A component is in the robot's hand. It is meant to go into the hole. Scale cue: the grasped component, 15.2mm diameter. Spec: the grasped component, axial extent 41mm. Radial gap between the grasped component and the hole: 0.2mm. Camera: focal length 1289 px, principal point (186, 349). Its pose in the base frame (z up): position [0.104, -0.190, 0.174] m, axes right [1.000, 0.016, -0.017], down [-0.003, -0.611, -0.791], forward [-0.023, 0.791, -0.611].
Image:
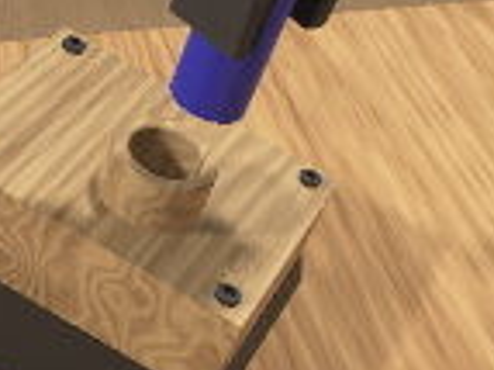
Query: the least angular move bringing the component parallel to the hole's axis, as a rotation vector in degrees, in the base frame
[0, 0, 0]
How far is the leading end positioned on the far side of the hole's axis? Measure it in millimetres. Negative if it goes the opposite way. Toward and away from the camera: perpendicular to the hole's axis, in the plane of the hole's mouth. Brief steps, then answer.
Leading end at (208, 97), hole at (166, 152)
Gap along the axis ≈ 16.2 mm
Pushed straight in, it lands at (181, 163)
Its miss has a component of 4.6 px towards the camera
Scale that way ≈ 3.04 px/mm
Offset = 4.6 / 3.04 = 1.5 mm
Final answer: -1.5
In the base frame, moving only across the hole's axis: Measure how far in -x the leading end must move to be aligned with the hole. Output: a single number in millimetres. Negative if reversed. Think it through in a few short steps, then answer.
Move right ≈ -3.4 mm, along [0.92, -0.16, -0.35]
Move away from the camera ≈ 1.5 mm, along [0.20, 0.98, 0.07]
x: -3.4 × 0.92 + 1.5 × 0.2 = -2.8 mm
Final answer: 2.8
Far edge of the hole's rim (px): (175, 130)
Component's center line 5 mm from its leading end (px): (217, 75)
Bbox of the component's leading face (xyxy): [169, 71, 246, 124]
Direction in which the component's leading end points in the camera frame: [-0.31, 0.65, 0.69]
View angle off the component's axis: 57 degrees
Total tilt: 0 degrees
